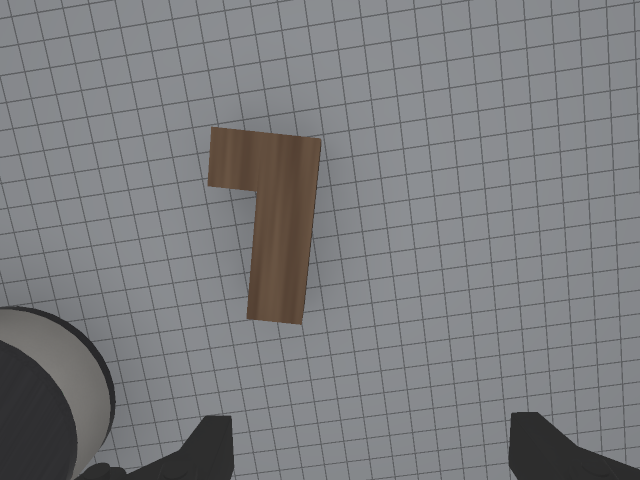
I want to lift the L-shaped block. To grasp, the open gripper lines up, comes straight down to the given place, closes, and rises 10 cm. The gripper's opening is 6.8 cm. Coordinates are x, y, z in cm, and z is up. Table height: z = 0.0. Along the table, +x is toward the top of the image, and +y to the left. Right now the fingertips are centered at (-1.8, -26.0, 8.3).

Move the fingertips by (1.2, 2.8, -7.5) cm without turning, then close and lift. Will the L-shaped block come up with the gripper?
Yes.
